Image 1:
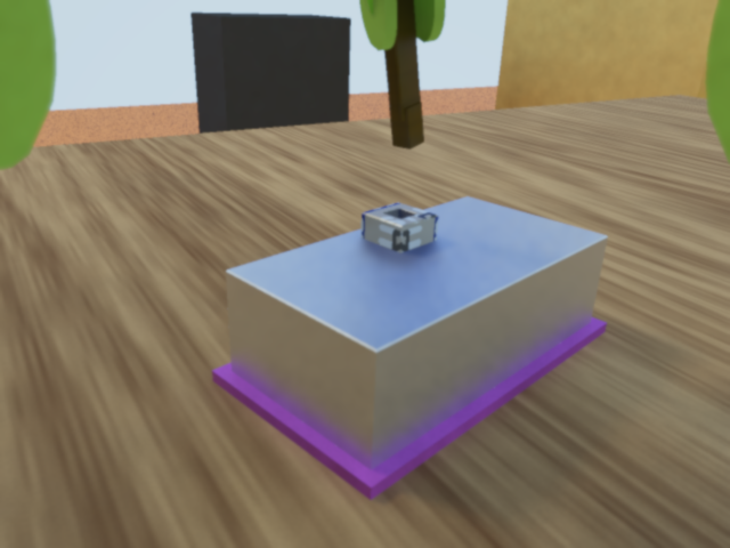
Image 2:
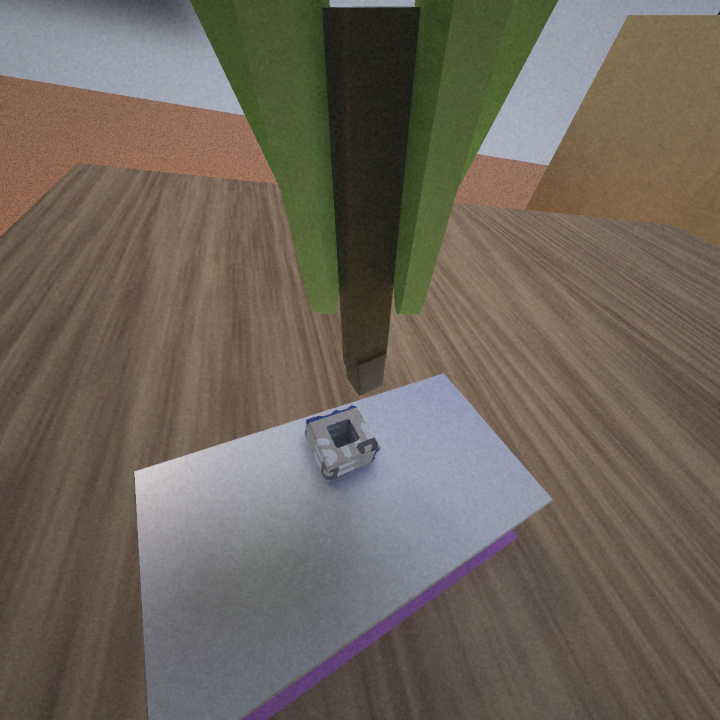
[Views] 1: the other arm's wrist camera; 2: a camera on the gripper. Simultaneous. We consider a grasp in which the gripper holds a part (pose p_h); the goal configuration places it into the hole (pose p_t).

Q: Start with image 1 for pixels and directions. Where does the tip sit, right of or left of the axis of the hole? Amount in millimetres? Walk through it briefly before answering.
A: Tip at [408, 144], hole at [400, 213]
Gap along the axis ≈ 18.2 mm
Pushed straight in, it lands at [404, 210]
Its miss has a component of 4.1 px right
Scale that way ≈ 3.66 px/mm
Offset = 4.1 / 3.66 = 1.1 mm
Answer: right, 1.1 mm
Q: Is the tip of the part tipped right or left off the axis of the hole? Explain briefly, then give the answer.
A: Tip at [408, 144]
30 mm back along its center line: [398, 24]
If it were straight, that would be at [416, 21]
The difference has a component of 17.1 px left
At about 4.13 px/mm, that's 17.1 / 4.13 = 4.1 mm
Its rear end leans asin(4.1 / 30) = 8° that way, so its tip points right
Answer: right
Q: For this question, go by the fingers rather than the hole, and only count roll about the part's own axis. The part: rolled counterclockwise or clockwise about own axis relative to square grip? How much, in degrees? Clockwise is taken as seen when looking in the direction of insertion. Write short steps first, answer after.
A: Across its tip, its midline runs from [399, 142] to [417, 145]
Square in the fingers, that would run from [404, 140] to [412, 147]
So it's rolled about 31° counterclockwise
Answer: counterclockwise, 31°
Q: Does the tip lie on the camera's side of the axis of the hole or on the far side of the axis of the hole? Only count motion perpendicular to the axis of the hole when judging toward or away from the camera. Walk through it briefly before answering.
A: Image 1: tip at [408, 144], hole at [400, 213]
Image 2: tip at [364, 381], hole at [343, 432]
Let g be the gap along the axis, d the offset away from image 1's camera, and s the offset to the right in image 1
s ≈ 1.1 mm
In image 1 it looks 18.3 mm out along the axis: 0.95 g + 0.31 d = 18.3
In image 2 it looks 12.2 mm out along the axis: 0.53 g + 0.83 d - 0.16 s = 12.2
Solving: g = 18.2 mm, d = 3.3 mm
Answer: far side
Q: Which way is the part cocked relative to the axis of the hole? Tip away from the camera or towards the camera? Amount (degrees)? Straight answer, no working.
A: away, 8°
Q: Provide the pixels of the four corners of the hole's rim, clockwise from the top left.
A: [382, 212], [399, 207], [417, 213], [401, 219]
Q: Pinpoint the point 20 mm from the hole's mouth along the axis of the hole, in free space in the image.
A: [404, 139]
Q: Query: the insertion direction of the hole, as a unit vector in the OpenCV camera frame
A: [-0.03, 0.92, 0.40]
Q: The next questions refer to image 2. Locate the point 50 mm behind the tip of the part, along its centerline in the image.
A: [370, 94]
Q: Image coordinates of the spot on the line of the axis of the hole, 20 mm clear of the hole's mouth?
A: [356, 383]
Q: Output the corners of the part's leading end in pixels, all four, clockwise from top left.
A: [345, 377], [369, 366], [383, 385], [359, 397]
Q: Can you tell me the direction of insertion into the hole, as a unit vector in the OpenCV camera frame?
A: [-0.18, 0.69, 0.70]
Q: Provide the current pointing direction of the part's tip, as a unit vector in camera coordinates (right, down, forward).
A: [0.00, 0.65, 0.76]
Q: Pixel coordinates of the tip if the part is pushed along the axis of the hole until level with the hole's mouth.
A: [351, 425]
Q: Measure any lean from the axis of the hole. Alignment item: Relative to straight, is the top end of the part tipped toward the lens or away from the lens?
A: The top end is tipped 6° toward the lens.
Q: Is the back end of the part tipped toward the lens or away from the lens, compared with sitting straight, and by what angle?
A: Toward the lens, 6°
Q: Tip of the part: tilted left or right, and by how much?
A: Right by 9°
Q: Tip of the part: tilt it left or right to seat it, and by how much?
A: Left by 9°
